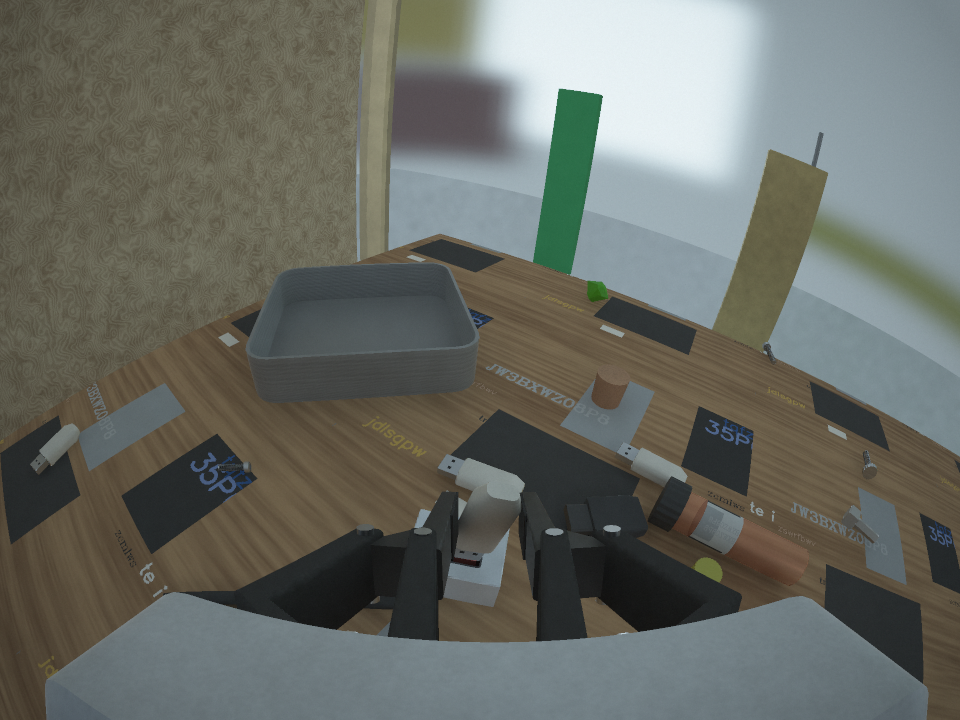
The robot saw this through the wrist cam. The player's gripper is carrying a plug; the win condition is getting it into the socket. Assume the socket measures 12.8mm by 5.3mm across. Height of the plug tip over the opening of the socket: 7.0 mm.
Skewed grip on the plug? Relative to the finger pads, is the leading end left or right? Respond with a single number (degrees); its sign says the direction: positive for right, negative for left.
-17.2

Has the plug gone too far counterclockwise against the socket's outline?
Yes

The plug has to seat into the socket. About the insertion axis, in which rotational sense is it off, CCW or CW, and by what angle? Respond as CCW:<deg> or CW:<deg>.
CCW:8.6

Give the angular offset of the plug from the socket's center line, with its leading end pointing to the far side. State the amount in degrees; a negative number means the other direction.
0.9

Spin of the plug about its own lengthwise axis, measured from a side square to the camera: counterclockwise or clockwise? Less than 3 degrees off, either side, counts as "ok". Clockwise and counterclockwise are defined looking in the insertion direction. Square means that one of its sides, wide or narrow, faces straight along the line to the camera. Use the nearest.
counterclockwise

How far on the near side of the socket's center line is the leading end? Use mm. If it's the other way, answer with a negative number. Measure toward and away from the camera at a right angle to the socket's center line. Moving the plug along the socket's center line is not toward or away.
1.7

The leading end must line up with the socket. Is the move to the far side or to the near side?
far side

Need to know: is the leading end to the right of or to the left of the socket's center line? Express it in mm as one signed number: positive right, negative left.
-0.2

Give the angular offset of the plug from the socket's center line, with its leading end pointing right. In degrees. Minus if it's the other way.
-11.2

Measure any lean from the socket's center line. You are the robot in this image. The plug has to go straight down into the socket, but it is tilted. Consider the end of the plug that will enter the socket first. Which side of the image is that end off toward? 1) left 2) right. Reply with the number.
1
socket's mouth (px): [464, 558]
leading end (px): [465, 554]
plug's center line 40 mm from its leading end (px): [496, 502]
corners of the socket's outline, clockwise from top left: [451, 550], [481, 556], [478, 566], [448, 560]
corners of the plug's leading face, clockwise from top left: [450, 546], [479, 551], [479, 561], [450, 556]
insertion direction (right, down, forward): [-0.10, 0.82, 0.56]
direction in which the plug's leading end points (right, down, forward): [-0.28, 0.77, 0.57]
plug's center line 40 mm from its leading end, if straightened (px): [473, 496]
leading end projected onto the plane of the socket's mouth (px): [463, 562]
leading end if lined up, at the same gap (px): [466, 550]
